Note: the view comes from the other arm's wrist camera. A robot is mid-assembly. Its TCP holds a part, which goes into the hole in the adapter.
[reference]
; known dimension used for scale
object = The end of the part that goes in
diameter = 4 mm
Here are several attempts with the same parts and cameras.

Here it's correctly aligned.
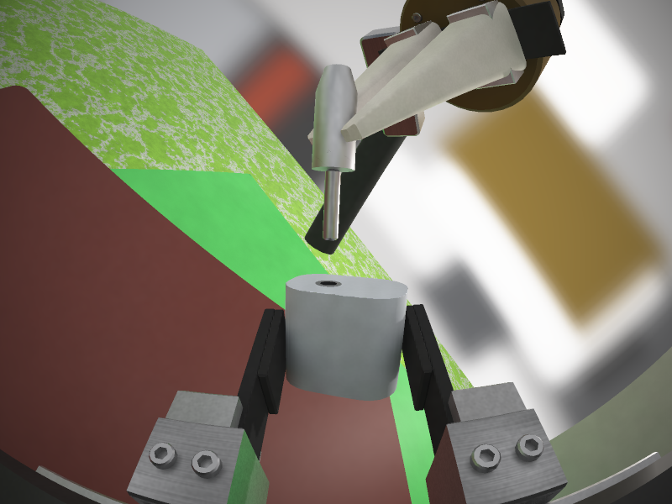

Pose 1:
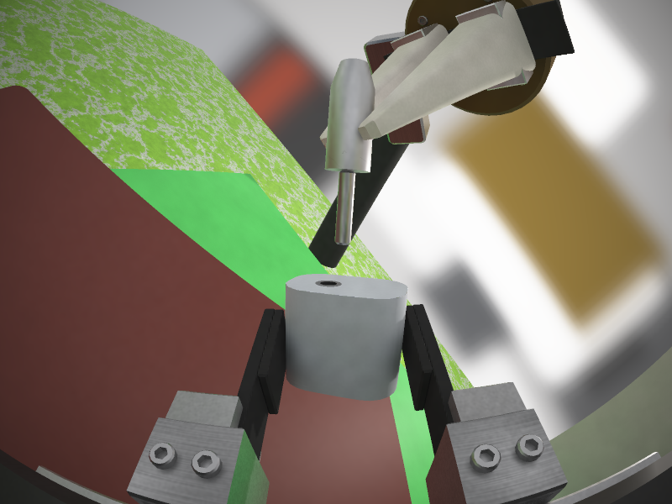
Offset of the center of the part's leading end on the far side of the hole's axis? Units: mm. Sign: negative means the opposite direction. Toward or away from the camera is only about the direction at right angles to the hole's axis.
-3.3

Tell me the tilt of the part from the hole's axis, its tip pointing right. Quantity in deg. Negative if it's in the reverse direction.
-1

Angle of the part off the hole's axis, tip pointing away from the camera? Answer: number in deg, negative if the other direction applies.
3

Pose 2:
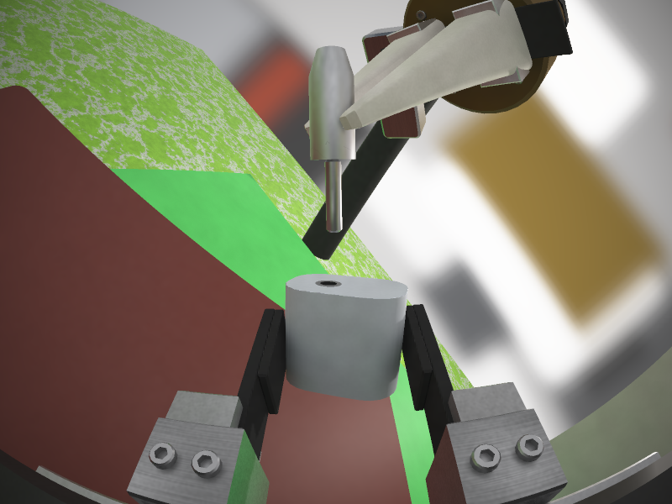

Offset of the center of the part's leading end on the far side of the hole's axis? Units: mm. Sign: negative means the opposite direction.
-1.2

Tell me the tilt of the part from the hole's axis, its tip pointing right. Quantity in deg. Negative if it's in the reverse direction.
4

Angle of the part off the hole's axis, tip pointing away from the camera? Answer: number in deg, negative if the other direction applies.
8

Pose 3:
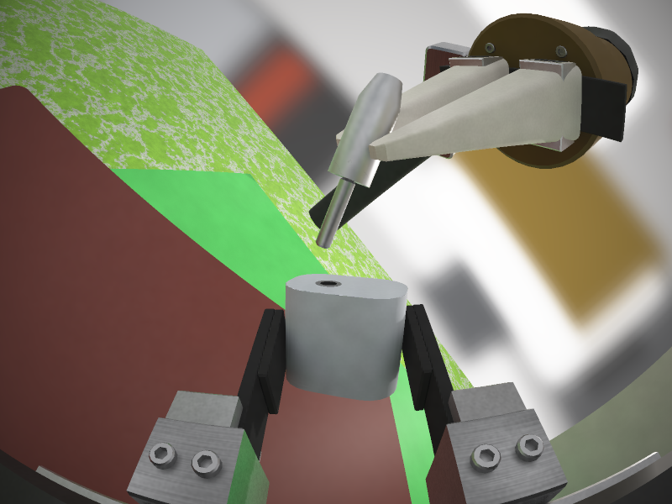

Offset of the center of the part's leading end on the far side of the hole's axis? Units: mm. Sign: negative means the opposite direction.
-1.7

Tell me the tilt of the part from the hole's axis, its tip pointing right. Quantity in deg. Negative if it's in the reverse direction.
-19

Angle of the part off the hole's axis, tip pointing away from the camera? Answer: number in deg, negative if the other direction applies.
5
